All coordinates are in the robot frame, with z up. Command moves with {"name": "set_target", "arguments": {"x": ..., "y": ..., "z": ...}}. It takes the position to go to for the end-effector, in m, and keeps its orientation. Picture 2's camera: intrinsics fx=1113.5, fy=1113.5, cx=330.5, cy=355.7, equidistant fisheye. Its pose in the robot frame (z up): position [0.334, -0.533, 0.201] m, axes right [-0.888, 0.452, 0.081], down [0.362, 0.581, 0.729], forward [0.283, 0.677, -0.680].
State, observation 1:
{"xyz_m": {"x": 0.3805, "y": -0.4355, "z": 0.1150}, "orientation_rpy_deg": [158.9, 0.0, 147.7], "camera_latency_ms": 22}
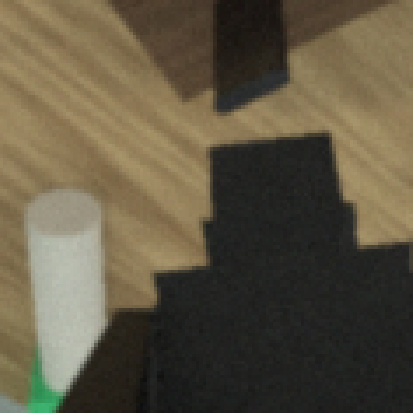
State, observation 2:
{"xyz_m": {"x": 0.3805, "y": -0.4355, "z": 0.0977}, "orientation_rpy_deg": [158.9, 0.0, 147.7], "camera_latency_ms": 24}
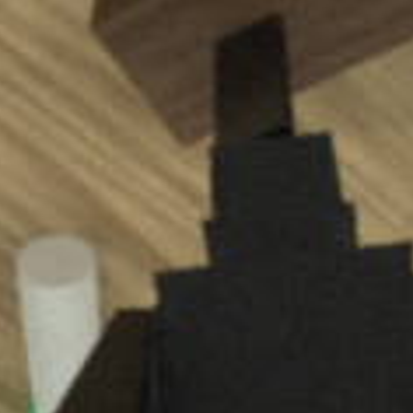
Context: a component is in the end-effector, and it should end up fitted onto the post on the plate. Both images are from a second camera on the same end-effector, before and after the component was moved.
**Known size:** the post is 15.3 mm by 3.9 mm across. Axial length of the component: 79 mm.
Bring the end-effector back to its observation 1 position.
{"name": "set_target", "arguments": {"x": 0.3805, "y": -0.4355, "z": 0.1150}}
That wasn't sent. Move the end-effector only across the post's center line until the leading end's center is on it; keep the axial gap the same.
{"name": "set_target", "arguments": {"x": 0.3838, "y": -0.4354, "z": 0.0977}}
